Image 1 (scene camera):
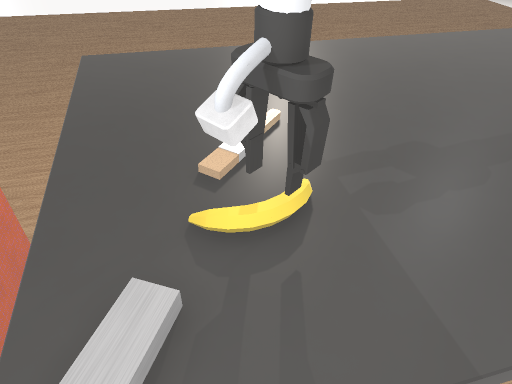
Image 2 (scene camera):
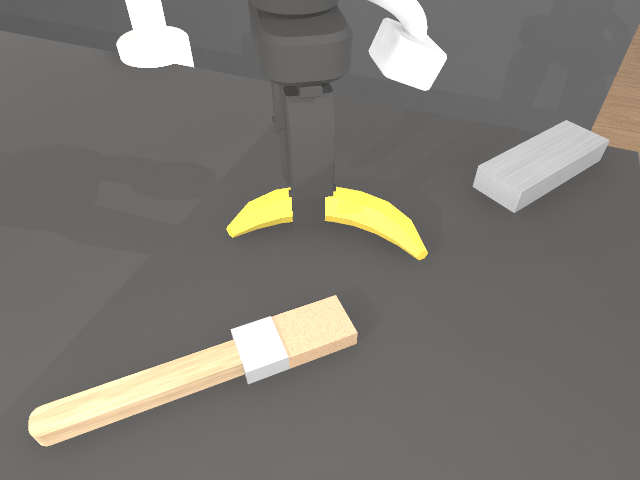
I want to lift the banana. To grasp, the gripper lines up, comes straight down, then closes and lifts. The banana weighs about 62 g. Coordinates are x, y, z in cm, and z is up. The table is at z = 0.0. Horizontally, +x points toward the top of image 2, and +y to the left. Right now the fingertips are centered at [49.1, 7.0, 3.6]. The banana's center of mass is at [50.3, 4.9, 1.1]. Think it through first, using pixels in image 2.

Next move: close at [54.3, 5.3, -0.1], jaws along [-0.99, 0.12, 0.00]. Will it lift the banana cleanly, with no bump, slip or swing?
Open fingertips: [321, 210] and [327, 175]
Their height above the table: -0.1 cm
Way in: a finger hits the banana at [331, 191].
Answer: No
